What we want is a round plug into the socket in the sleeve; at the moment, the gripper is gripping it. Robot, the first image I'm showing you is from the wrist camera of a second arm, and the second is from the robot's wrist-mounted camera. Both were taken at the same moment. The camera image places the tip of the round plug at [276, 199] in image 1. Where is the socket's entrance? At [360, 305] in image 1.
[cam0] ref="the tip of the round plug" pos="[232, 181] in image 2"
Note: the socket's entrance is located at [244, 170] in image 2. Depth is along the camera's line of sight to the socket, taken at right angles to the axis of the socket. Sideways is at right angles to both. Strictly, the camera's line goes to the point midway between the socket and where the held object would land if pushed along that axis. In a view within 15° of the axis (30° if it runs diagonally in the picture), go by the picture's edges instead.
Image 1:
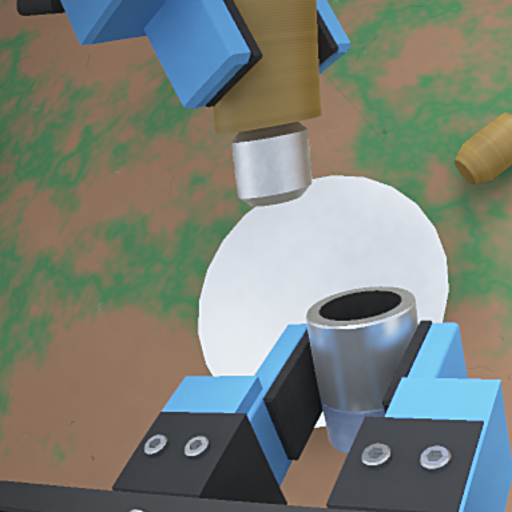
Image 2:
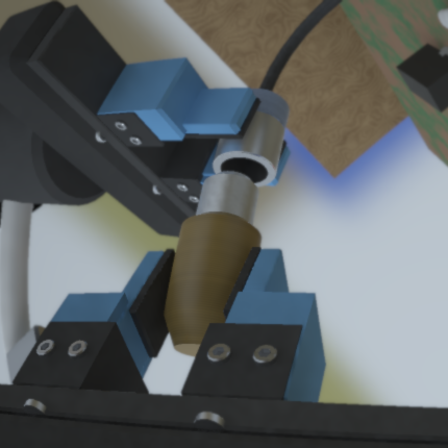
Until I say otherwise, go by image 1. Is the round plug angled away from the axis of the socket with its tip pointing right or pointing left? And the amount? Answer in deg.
0°
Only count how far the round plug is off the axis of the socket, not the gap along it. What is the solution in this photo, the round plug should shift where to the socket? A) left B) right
B
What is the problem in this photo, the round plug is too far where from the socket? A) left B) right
A
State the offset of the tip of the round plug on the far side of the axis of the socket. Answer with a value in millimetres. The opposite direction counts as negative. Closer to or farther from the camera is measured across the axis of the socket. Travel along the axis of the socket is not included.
+17.7
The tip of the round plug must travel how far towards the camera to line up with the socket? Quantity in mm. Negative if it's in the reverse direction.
+17.7
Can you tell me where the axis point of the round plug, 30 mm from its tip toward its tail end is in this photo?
[262, 35]
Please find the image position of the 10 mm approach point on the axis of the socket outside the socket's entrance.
[353, 247]
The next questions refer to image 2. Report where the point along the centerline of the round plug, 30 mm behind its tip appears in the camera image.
[209, 299]
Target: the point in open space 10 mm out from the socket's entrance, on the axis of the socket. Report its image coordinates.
[237, 200]
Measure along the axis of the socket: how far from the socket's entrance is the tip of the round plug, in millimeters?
17.0 mm
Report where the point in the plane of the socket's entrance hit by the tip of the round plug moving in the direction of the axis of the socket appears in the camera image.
[246, 126]
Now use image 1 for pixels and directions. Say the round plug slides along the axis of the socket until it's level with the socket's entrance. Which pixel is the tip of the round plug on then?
[288, 288]
